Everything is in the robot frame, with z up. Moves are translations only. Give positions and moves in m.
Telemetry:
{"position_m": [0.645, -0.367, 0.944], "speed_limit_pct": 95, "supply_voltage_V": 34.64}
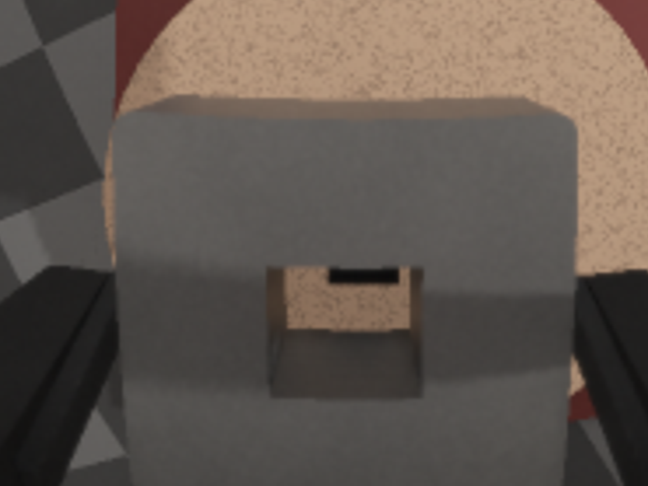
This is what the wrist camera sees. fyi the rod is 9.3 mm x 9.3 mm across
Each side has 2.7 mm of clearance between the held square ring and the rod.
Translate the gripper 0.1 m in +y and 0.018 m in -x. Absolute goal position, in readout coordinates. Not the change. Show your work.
Now at [0.645, -0.367, 0.944]
Move by [-0.018, 0.100, 0.000]
x: 0.645 - 0.018 = 0.627
y: -0.367 + 0.100 = -0.267
z: 0.944 + 0.000 = 0.944
So: [0.627, -0.267, 0.944]
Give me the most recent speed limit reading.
95%
